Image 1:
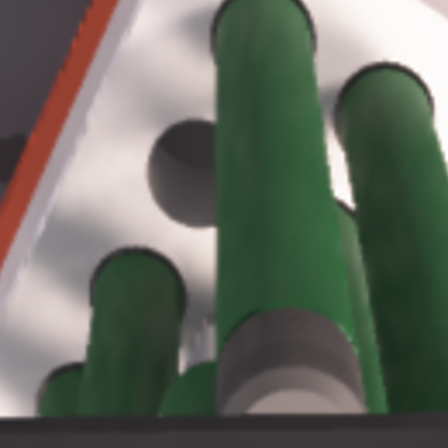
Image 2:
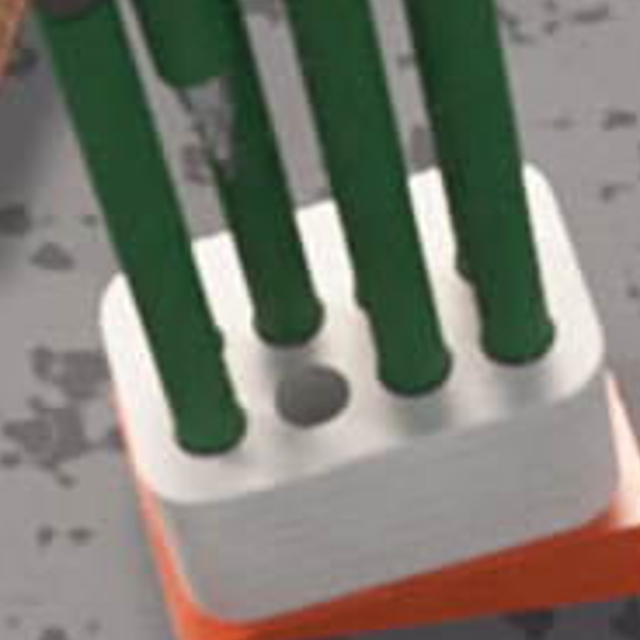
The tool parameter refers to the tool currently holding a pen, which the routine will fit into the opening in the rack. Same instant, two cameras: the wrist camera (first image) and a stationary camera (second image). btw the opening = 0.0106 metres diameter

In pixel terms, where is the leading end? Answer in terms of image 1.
(210, 319)
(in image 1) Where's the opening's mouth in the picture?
(198, 174)
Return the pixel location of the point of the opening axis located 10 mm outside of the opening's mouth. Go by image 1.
(197, 206)
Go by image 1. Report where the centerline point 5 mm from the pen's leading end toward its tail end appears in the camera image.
(212, 341)
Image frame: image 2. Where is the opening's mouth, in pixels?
(312, 395)
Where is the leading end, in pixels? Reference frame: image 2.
(232, 179)
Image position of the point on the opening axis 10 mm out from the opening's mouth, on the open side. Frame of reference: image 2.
(299, 350)
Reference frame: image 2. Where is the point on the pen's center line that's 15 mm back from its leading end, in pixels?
(204, 95)
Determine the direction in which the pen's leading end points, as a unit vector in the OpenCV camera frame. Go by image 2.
[0.25, 0.51, 0.82]
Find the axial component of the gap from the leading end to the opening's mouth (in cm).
4.48
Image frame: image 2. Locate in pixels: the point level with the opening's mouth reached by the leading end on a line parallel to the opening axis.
(295, 398)
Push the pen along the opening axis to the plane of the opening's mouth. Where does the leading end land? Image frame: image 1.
(211, 156)
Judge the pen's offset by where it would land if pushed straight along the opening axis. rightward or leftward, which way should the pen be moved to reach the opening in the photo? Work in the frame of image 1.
leftward
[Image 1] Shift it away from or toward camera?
Away
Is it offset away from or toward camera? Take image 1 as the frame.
Toward
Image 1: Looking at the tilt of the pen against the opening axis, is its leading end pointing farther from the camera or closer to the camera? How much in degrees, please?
1° farther
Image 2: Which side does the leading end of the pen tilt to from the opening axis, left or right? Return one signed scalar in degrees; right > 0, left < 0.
+2
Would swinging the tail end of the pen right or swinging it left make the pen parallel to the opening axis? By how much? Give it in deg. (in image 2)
2° right
